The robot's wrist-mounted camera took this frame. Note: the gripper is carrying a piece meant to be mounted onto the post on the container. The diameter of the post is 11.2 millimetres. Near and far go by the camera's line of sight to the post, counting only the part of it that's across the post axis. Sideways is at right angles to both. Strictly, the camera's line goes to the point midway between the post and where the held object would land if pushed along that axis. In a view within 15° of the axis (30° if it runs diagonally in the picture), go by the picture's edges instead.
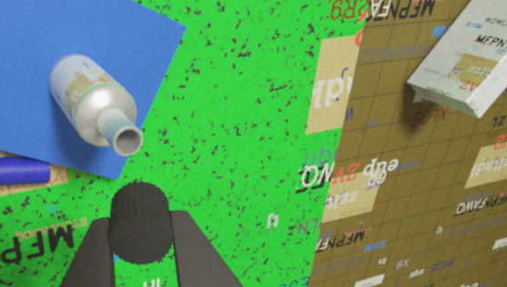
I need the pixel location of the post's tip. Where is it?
(128, 141)
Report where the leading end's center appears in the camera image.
(139, 205)
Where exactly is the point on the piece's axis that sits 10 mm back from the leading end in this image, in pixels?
(140, 226)
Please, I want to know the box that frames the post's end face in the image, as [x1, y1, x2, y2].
[112, 126, 143, 156]
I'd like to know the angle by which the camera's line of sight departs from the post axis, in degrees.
31.1°
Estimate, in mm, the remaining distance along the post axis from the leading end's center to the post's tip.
30 mm
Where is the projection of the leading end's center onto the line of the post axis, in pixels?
(163, 182)
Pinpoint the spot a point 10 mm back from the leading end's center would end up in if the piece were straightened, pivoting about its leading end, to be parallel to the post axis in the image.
(152, 224)
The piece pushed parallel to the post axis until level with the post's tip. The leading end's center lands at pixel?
(107, 161)
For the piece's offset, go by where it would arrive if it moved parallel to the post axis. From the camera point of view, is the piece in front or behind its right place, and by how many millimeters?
Behind, 1 mm
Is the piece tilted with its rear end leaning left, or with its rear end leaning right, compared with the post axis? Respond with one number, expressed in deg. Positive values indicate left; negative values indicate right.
+17.3
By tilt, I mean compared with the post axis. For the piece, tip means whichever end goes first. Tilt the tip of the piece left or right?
Left
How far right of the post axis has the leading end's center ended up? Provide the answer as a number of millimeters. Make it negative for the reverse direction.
-10
